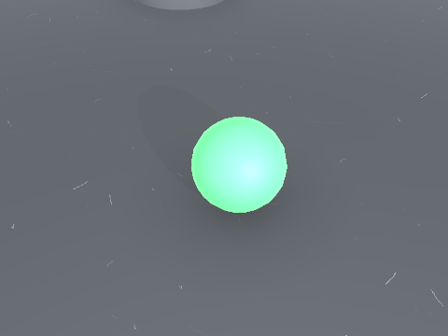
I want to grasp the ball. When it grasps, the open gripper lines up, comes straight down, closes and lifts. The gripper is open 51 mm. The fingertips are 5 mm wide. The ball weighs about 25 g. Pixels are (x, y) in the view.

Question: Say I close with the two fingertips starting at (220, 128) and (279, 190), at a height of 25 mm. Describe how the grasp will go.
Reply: It's held firmly, and lifts cleanly.
